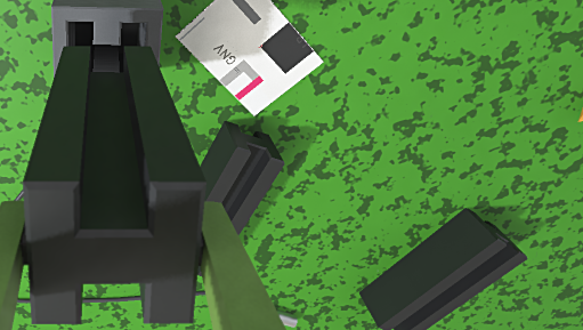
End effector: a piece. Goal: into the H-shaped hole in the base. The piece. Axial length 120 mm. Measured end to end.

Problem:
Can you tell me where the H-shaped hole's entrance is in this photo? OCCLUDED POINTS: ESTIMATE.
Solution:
[106, 59]
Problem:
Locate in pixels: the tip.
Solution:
[106, 87]
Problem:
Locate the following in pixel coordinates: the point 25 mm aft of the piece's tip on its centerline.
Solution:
[107, 106]
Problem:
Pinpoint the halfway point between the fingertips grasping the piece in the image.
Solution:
[111, 209]
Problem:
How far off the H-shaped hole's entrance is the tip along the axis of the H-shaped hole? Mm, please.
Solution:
31.4 mm
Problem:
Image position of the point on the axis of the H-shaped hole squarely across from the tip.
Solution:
[106, 87]
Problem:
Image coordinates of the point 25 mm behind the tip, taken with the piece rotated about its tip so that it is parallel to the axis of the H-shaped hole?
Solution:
[106, 114]
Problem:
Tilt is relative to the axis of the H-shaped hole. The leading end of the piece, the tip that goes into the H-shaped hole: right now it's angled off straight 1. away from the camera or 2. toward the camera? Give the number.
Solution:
1
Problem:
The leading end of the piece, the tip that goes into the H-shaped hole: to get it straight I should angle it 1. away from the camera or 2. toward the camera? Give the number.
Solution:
2
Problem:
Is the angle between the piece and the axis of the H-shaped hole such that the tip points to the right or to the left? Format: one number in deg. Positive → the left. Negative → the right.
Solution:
1
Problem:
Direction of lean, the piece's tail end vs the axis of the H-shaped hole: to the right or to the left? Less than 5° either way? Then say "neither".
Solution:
neither
